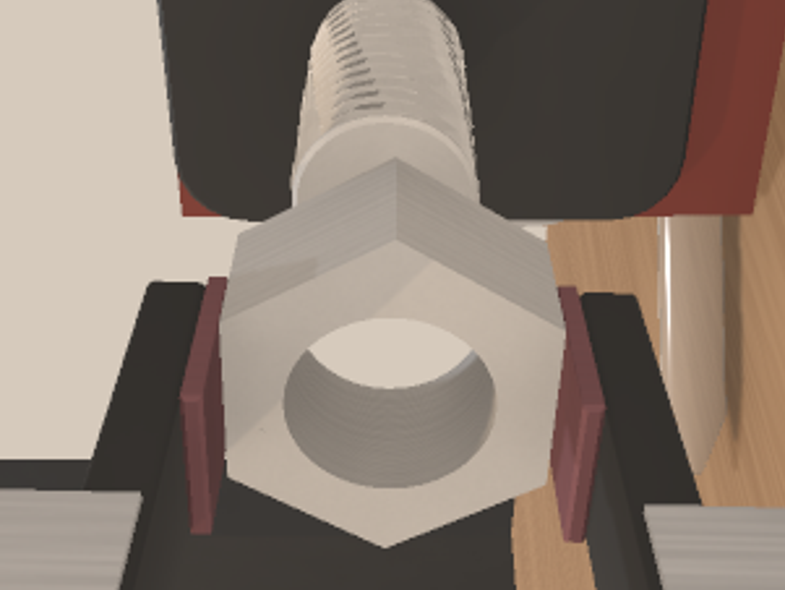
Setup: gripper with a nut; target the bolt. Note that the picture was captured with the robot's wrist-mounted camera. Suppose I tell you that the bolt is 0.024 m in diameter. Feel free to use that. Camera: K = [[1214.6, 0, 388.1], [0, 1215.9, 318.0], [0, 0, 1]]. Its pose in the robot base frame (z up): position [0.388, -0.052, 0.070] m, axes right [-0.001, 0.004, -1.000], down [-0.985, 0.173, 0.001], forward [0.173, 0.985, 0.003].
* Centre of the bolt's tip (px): [385, 204]
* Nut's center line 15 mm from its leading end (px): [390, 379]
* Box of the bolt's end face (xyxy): [297, 123, 473, 279]
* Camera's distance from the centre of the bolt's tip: 15.0 cm
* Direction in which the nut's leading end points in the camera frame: [0.00, -0.55, 0.84]
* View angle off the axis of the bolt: 28°
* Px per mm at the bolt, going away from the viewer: 7.2
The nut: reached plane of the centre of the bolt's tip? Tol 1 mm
Yes
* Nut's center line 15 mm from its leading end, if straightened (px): [390, 379]
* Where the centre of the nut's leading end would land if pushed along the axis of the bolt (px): [390, 311]
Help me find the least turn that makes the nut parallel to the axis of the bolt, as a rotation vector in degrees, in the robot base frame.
[0, 0, 0]
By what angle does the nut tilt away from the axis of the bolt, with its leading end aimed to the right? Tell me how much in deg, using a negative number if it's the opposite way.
0
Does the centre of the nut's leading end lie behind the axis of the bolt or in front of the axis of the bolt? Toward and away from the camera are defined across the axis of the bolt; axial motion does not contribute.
Behind
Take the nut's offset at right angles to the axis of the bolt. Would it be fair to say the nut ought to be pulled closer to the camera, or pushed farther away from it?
pulled
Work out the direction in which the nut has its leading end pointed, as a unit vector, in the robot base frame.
[0.68, 0.73, 0.00]
